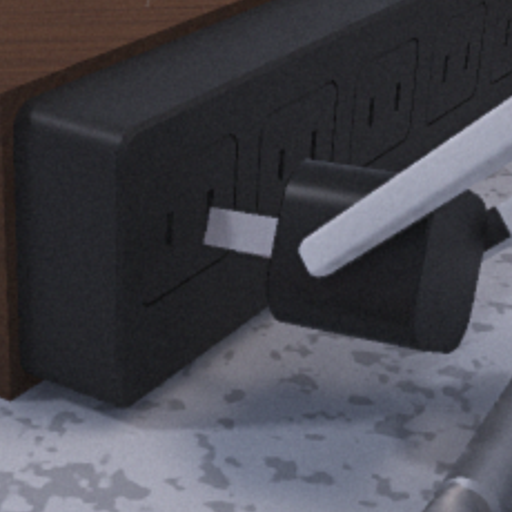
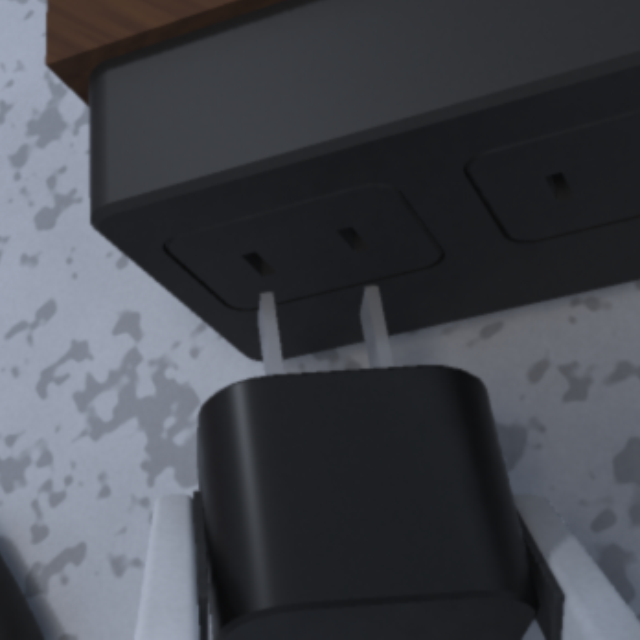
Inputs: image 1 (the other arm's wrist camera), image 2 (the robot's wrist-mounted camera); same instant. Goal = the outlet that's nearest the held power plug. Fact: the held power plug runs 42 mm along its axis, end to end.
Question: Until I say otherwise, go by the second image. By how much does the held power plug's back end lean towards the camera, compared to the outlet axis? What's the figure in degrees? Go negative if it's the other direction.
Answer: 5
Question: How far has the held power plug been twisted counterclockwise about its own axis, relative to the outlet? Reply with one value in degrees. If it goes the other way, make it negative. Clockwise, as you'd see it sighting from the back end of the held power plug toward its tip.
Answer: -27
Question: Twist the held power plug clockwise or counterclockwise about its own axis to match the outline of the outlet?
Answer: counterclockwise
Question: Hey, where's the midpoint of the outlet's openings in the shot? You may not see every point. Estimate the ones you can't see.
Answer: [305, 252]
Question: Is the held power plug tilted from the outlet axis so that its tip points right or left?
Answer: left
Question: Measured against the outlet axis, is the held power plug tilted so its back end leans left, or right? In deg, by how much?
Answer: 3° right
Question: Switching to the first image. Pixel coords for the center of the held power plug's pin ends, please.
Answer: [223, 230]
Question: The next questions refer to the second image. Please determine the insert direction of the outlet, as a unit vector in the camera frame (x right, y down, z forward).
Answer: [-0.03, -0.84, 0.54]
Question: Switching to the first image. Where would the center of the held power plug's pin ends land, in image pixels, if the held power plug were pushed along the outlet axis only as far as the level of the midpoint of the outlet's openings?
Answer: [191, 220]
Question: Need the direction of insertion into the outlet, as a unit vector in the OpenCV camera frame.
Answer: [-0.85, -0.28, 0.44]
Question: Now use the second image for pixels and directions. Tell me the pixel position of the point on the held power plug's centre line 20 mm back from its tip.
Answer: [341, 452]
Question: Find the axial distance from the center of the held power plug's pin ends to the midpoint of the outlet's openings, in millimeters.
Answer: 6.6
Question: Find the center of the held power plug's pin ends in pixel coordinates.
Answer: [316, 300]
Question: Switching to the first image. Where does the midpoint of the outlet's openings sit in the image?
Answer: [190, 218]
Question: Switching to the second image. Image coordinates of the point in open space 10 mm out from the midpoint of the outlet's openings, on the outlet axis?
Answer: [313, 325]
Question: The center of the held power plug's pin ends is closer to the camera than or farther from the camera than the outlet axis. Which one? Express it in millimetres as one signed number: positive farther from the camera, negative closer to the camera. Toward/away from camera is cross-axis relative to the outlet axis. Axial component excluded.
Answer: 0.3
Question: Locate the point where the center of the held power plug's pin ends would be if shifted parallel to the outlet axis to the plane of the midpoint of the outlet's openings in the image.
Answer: [311, 253]
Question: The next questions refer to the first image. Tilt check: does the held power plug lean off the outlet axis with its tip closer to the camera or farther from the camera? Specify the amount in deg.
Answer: 2° closer
